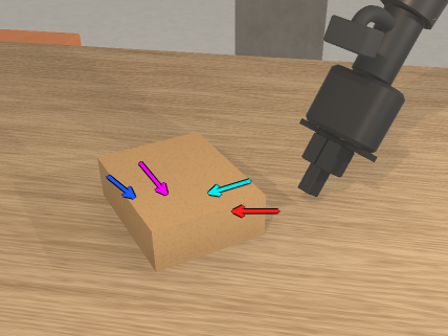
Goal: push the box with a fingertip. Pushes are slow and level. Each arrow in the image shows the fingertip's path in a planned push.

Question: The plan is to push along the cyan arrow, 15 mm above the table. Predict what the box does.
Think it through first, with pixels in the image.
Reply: The push goes from (249, 181) to (210, 192).
In the image, it goes mostly left.
The center of mass is at (178, 195). Projected to the push's height, it's at (179, 201).
The push's line passes through the center of mass.
Pushing left, through the center of mass, slides it with almost no turn.
Answer: It slides along with almost no turn.
